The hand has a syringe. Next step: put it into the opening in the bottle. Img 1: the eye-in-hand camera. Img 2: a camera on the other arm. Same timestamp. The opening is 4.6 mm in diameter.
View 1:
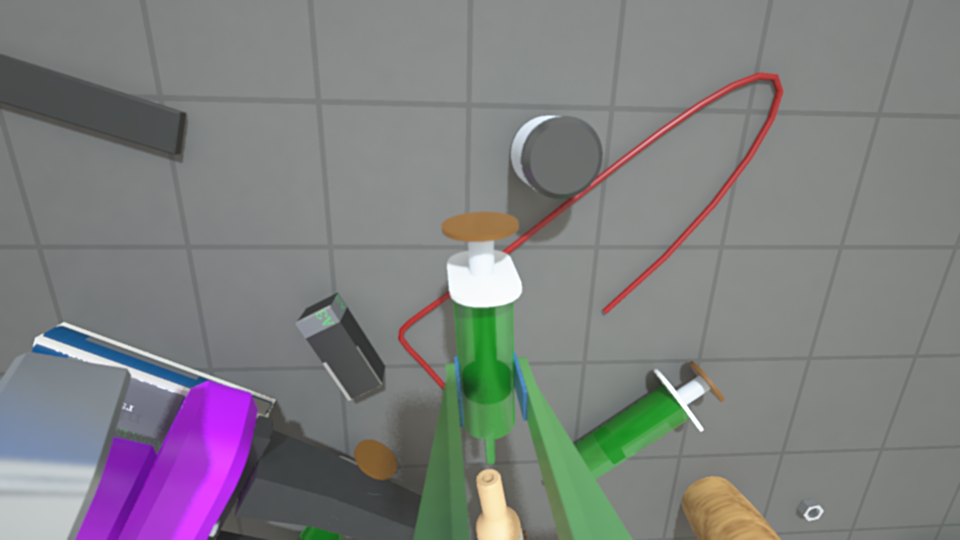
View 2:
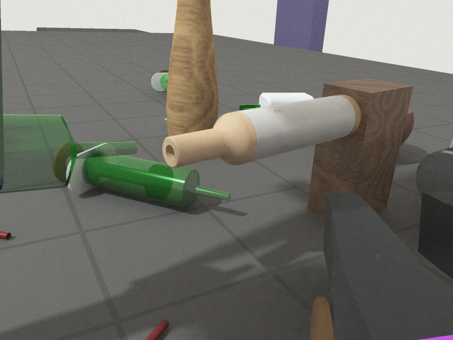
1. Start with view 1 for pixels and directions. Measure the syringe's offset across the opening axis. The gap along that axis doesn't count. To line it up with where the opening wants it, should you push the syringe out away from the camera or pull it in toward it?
Push out
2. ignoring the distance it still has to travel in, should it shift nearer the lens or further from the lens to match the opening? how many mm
further from the lens, 2.7 mm
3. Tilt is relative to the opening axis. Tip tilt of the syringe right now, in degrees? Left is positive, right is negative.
+6.5°
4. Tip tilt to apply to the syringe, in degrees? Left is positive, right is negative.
-6.5°
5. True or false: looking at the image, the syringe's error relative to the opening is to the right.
True
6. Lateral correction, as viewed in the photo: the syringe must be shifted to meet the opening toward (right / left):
Left
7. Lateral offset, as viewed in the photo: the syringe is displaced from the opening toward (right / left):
Right
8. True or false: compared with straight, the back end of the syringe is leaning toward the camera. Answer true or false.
true
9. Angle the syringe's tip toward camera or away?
toward
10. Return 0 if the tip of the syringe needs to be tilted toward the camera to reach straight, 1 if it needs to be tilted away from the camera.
0
